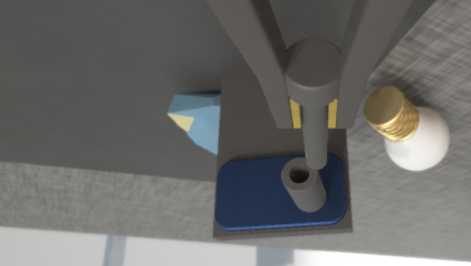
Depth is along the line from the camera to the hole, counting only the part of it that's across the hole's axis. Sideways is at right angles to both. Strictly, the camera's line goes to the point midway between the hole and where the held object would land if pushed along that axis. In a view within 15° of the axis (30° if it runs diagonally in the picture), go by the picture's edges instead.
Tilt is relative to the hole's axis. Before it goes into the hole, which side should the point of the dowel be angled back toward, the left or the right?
It should be angled back toward the right.

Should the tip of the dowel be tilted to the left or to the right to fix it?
The tip should be tilted to the right.

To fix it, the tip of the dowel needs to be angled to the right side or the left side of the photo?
It needs to be angled to the right side.

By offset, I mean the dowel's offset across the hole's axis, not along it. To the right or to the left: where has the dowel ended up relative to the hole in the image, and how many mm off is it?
To the right, 8.3 mm

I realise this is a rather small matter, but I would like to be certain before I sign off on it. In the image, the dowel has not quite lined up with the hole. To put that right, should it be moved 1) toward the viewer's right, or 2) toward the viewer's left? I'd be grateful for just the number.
2

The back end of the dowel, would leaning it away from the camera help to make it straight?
Yes
